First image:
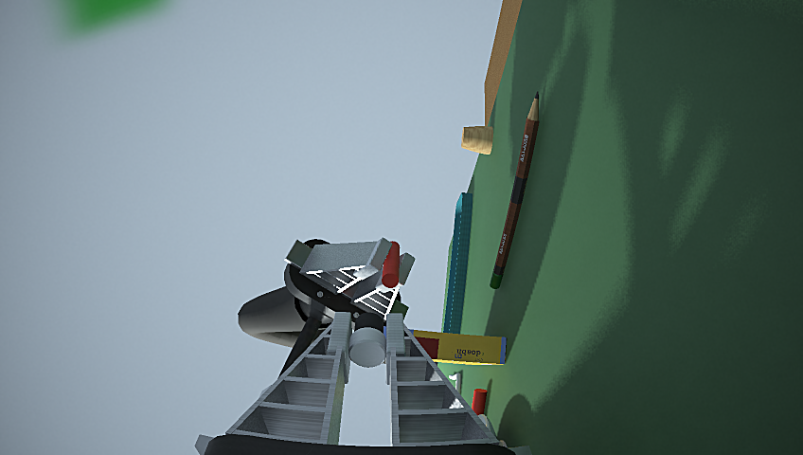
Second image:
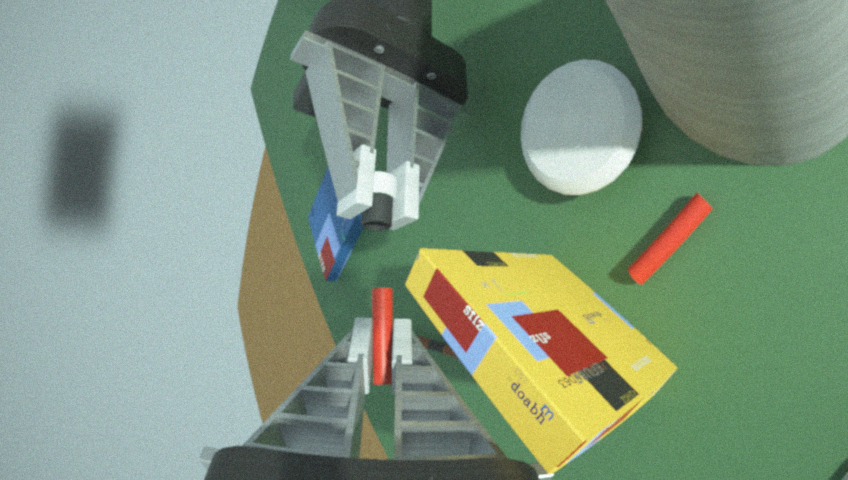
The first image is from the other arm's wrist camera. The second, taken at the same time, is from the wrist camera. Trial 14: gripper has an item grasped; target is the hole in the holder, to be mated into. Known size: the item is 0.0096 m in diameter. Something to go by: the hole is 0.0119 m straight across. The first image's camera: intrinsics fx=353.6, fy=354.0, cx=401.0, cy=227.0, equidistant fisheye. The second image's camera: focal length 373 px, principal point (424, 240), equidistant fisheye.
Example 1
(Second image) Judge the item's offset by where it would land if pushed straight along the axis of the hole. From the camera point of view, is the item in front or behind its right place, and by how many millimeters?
Behind, 13.4 mm
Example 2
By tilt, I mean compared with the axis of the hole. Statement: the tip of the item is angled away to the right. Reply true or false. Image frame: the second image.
false
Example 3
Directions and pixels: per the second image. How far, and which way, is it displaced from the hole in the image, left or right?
4.2 mm right
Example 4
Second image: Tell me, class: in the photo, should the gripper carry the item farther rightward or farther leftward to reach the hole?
It should carry it farther leftward.
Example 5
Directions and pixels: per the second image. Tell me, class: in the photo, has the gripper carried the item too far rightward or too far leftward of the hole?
It has carried it too far rightward.
